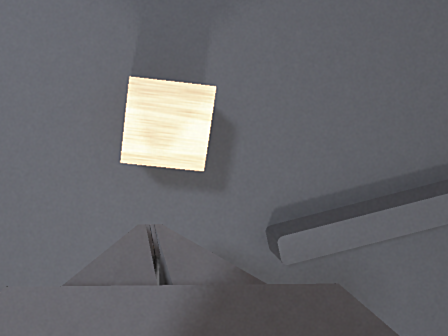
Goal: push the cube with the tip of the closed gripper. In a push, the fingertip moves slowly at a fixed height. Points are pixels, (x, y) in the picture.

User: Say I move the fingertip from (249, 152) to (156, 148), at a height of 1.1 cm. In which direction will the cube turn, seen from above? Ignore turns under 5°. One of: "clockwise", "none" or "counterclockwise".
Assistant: clockwise
